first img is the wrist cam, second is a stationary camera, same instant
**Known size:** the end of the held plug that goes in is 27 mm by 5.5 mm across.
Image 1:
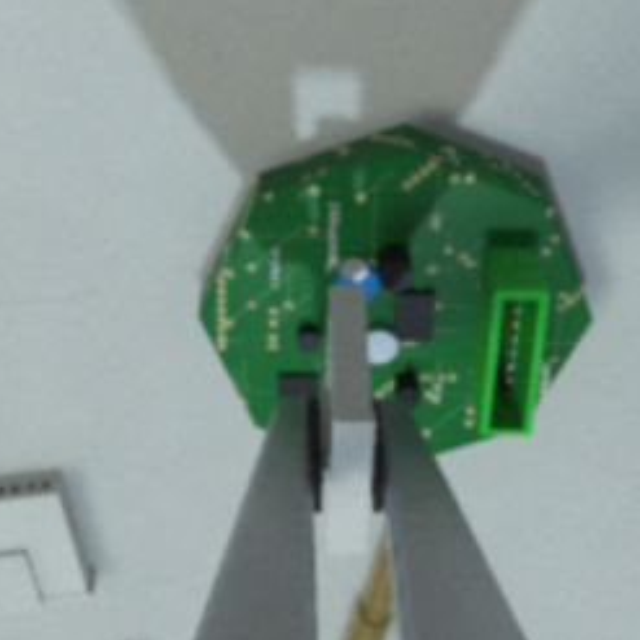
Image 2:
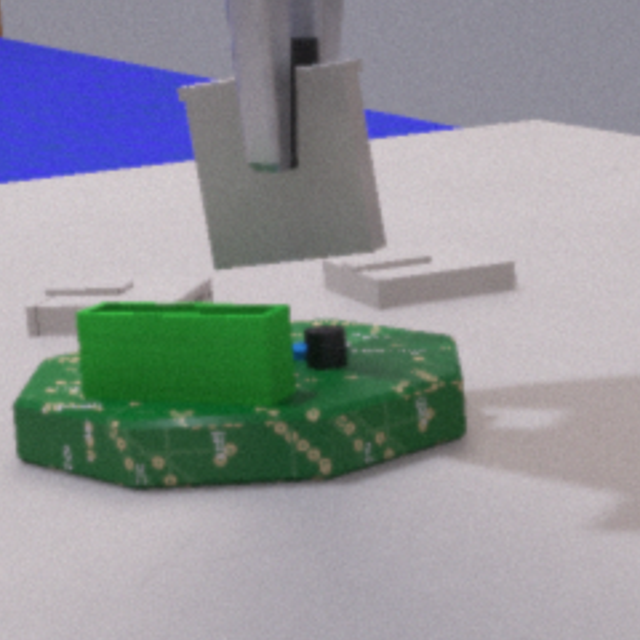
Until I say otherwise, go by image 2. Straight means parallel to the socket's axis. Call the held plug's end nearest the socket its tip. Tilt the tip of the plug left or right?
Left
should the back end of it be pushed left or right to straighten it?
right
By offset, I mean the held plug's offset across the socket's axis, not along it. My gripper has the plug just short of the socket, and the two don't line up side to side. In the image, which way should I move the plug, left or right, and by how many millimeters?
Left, 18.0 mm
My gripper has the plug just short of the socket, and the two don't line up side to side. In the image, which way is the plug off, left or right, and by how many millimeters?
Right, 18.0 mm
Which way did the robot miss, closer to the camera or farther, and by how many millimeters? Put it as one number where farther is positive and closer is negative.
+23.8 mm
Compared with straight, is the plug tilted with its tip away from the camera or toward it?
It's tilted with its tip toward the camera.
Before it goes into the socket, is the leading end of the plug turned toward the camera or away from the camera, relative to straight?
toward
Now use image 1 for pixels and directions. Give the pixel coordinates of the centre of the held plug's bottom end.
[343, 345]
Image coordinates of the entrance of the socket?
[513, 365]
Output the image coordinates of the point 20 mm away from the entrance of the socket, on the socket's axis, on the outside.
[535, 451]
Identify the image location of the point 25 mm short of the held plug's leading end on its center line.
[348, 468]
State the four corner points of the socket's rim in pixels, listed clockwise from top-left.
[502, 298], [540, 299], [524, 429], [488, 429]
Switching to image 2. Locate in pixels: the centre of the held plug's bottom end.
[299, 259]
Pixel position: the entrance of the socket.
[181, 308]
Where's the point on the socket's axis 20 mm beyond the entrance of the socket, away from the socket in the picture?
[170, 171]
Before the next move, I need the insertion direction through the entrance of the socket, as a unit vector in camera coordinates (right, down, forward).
[0.08, 0.99, 0.13]
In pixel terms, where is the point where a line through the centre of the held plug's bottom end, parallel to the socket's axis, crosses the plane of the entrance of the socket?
[300, 271]
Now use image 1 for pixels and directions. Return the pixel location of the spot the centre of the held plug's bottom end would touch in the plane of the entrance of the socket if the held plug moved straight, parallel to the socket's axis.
[343, 337]
